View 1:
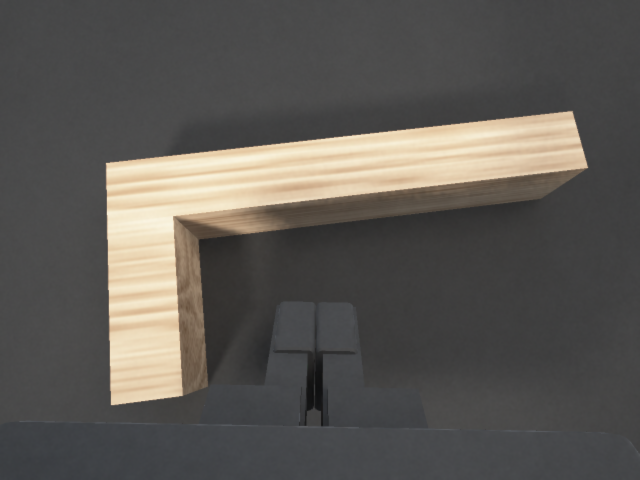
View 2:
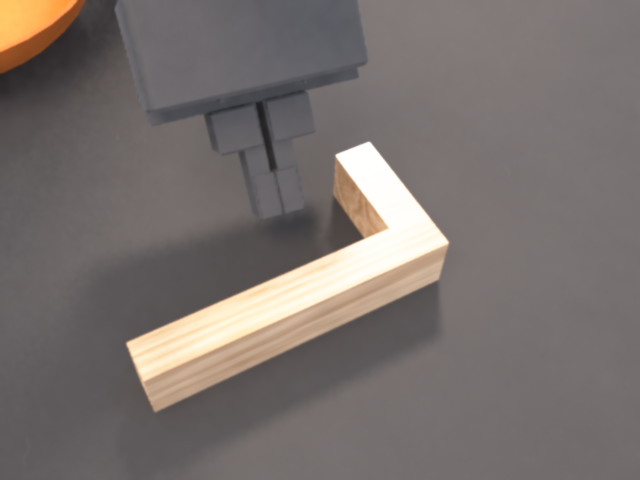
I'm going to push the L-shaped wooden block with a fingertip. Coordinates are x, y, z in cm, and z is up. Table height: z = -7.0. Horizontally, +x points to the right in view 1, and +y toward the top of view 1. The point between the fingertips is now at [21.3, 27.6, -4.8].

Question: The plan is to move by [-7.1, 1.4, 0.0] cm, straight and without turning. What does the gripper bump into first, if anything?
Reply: The L-shaped wooden block
